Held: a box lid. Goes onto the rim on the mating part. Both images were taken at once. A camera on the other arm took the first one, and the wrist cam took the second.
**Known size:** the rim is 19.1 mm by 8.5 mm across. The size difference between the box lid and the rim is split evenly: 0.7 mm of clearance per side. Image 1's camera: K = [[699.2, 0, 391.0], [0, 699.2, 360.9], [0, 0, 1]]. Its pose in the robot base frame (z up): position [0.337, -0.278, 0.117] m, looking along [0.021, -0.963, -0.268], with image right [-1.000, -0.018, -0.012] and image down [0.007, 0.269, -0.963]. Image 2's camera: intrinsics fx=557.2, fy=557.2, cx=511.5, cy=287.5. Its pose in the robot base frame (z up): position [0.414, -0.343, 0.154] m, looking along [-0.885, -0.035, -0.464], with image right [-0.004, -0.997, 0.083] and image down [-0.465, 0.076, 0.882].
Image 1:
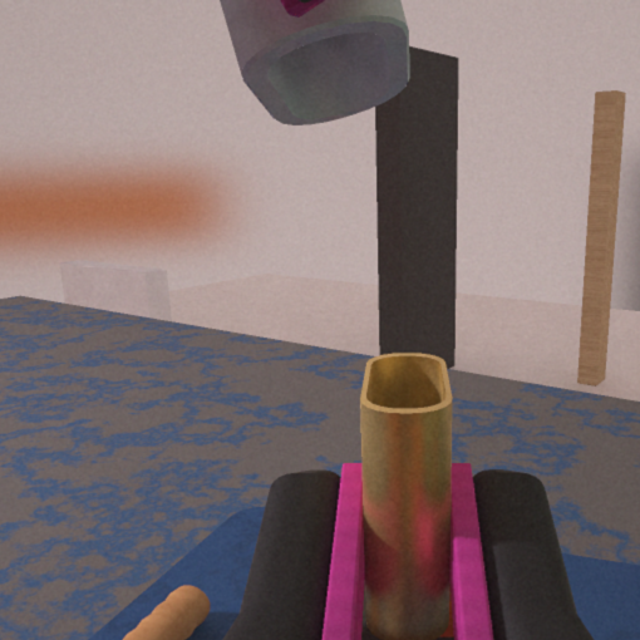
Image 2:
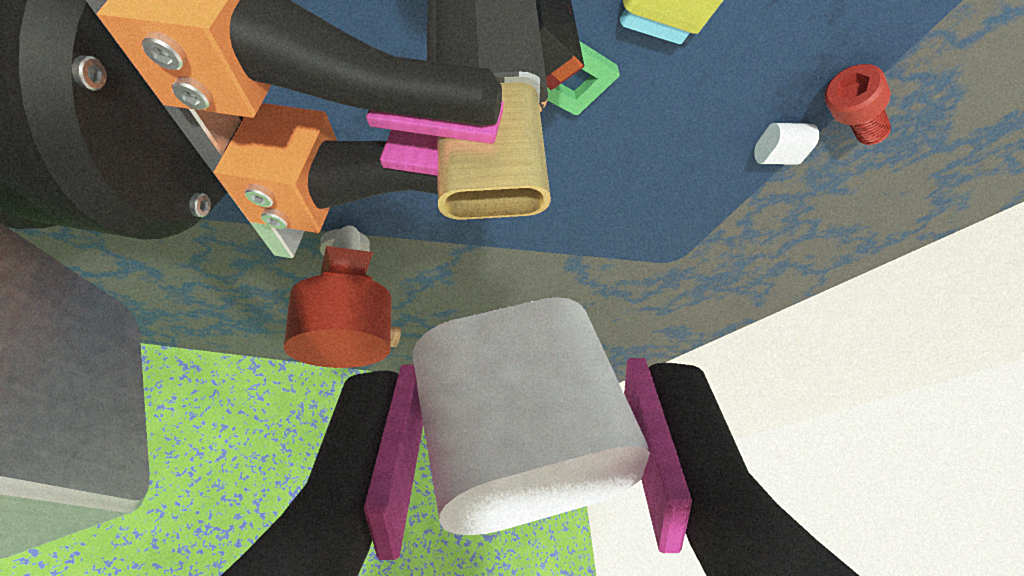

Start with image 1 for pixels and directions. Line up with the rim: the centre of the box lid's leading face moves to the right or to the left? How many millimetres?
Right, 6.1 mm
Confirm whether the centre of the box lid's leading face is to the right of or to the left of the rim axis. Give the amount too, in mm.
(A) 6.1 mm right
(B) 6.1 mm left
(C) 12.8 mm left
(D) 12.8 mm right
B
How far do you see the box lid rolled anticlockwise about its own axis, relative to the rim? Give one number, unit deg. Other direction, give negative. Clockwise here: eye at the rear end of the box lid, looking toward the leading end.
1
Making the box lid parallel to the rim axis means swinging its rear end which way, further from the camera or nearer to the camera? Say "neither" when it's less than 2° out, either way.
Nearer
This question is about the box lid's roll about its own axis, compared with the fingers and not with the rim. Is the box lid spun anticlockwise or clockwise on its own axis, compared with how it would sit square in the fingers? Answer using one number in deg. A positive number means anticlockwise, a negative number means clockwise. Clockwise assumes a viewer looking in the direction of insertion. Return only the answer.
2
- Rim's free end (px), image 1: (406, 379)
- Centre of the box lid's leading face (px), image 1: (334, 82)
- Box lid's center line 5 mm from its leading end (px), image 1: (319, 25)
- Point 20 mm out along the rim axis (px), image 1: (404, 171)
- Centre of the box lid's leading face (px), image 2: (501, 340)
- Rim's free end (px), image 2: (494, 203)
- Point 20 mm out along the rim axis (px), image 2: (501, 309)
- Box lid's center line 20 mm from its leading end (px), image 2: (543, 475)
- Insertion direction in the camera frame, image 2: [-0.07, -0.88, 0.46]
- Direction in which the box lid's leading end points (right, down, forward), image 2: [-0.25, -0.70, 0.67]
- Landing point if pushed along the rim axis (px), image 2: (491, 180)
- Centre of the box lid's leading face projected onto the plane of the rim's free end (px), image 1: (344, 380)
